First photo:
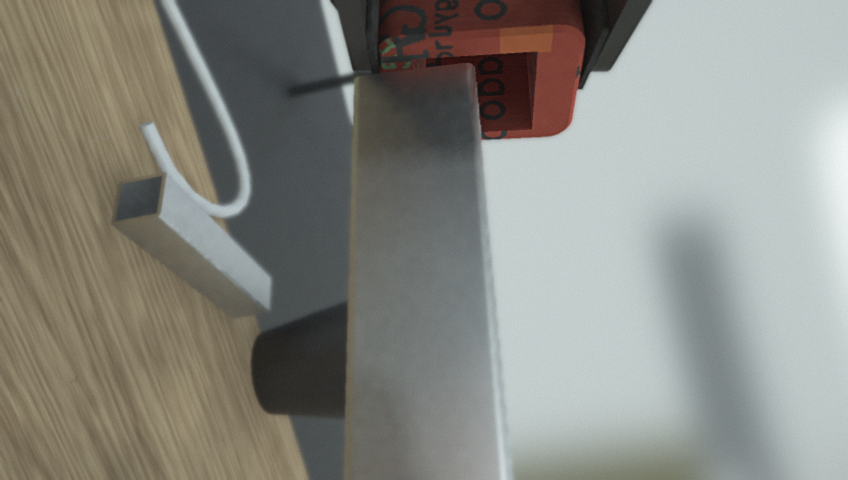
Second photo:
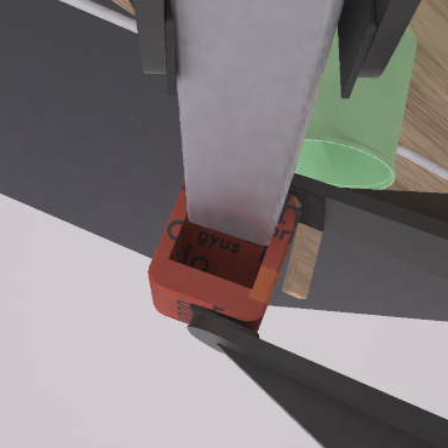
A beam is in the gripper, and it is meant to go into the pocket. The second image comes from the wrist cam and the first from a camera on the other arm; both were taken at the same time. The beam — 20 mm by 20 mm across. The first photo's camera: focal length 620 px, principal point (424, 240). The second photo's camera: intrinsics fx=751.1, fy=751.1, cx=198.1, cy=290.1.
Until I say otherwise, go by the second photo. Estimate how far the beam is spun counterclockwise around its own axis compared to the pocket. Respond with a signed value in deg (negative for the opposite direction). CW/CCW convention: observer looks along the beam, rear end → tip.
2
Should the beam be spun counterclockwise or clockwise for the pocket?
Clockwise
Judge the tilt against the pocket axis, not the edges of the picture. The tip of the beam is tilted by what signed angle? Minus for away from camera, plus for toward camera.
-3°
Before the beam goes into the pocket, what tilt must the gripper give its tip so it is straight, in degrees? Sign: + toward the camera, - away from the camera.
+3°
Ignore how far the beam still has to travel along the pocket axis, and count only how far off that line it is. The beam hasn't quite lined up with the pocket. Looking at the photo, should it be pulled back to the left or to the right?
It should be pulled back to the left.
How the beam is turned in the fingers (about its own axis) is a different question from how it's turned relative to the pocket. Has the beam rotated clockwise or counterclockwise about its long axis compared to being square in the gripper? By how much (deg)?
clockwise, 18°
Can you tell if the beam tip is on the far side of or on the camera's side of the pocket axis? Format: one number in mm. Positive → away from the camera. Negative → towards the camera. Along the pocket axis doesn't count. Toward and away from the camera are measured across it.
9.4
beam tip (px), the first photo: (421, 108)
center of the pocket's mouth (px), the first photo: (476, 96)
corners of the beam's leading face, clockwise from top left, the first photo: (351, 76), (474, 61), (481, 136), (376, 148)
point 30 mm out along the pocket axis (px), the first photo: (480, 250)
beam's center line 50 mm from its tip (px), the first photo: (432, 394)
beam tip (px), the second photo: (241, 195)
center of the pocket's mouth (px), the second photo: (225, 234)
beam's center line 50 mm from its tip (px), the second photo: (254, 89)
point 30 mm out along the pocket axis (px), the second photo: (232, 181)
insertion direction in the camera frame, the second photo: [-0.01, 0.27, 0.96]
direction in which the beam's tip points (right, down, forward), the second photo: [0.01, 0.23, 0.97]
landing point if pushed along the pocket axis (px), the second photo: (240, 198)
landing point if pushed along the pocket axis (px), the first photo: (421, 99)
